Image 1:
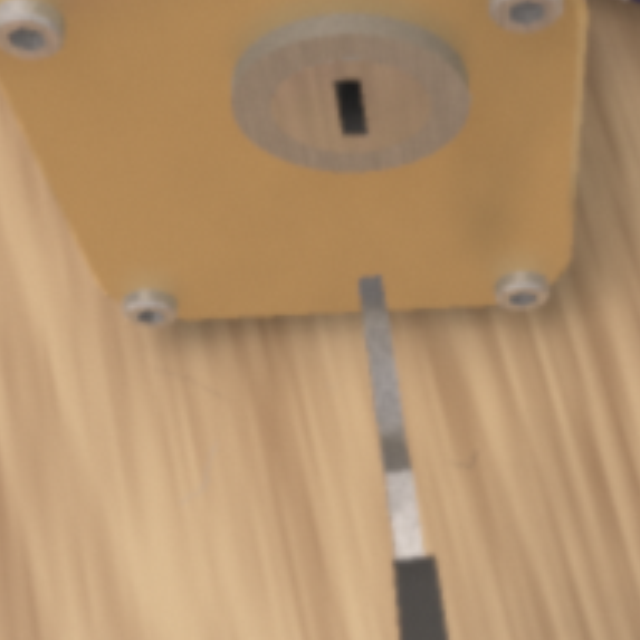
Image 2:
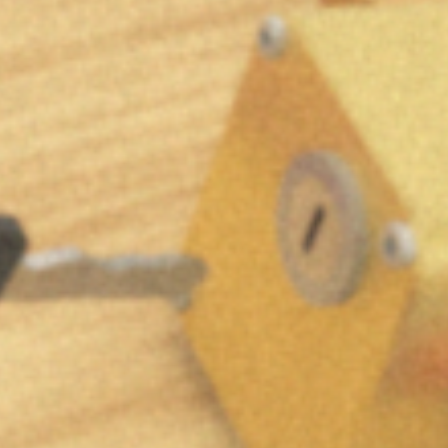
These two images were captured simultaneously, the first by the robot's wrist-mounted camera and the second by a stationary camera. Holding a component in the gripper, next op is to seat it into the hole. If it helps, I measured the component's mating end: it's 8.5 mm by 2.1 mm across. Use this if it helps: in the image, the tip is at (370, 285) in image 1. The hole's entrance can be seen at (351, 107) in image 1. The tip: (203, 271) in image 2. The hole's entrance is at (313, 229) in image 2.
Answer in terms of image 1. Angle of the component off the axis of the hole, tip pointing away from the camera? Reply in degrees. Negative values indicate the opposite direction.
13
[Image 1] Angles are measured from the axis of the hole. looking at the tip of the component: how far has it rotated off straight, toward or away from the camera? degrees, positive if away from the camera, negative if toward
+13°
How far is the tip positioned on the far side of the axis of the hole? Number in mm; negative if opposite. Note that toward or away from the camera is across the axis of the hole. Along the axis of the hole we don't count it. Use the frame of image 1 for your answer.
5.1
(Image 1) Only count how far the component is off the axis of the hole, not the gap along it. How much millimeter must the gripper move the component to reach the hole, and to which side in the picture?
1.5 mm to the left
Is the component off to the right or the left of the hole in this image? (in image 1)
The right
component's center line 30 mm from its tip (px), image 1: (411, 571)
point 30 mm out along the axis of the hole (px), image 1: (355, 411)
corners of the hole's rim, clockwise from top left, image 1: (332, 79), (360, 78), (368, 134), (342, 136)
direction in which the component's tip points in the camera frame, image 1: [-0.13, -0.81, 0.57]
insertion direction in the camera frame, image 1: [-0.03, -0.92, 0.39]
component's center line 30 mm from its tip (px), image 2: (22, 274)
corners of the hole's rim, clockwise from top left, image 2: (319, 200), (326, 212), (308, 258), (300, 246)
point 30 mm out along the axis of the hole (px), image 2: (111, 248)
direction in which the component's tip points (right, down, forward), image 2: [0.88, -0.02, 0.47]
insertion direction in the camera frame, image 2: [0.96, -0.09, 0.26]
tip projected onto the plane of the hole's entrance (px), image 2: (306, 261)
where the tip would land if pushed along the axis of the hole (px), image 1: (367, 139)
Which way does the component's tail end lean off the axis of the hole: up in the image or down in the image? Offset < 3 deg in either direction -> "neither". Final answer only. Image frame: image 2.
up
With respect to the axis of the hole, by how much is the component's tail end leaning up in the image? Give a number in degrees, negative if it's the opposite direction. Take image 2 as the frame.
4
